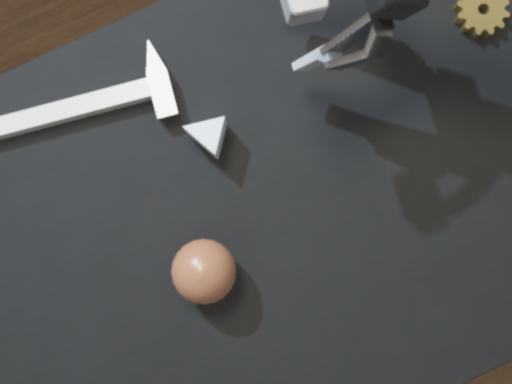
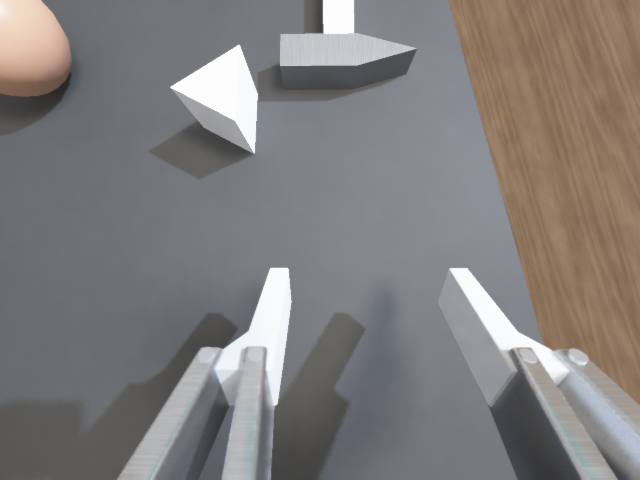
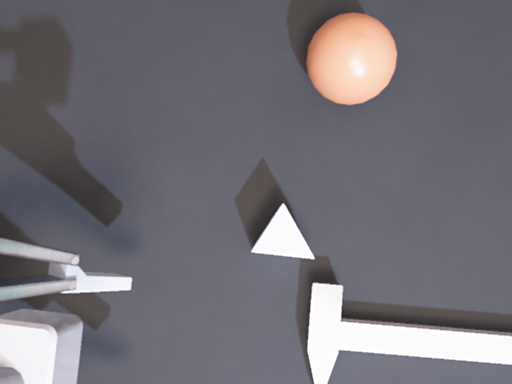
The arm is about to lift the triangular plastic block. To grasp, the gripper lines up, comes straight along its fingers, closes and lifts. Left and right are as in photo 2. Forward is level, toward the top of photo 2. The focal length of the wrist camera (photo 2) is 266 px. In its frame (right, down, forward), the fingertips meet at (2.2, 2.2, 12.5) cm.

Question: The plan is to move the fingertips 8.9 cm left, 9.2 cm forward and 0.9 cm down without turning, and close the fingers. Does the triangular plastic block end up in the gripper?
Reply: No
